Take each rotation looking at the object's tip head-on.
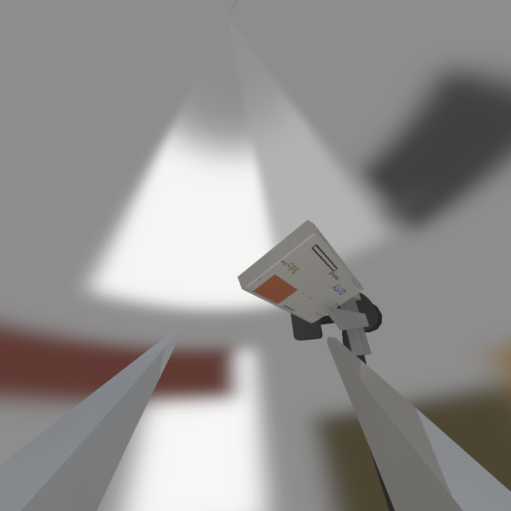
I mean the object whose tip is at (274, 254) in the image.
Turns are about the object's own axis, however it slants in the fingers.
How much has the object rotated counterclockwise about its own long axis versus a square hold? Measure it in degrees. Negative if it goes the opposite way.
22

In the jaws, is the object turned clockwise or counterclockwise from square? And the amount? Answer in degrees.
22° counterclockwise
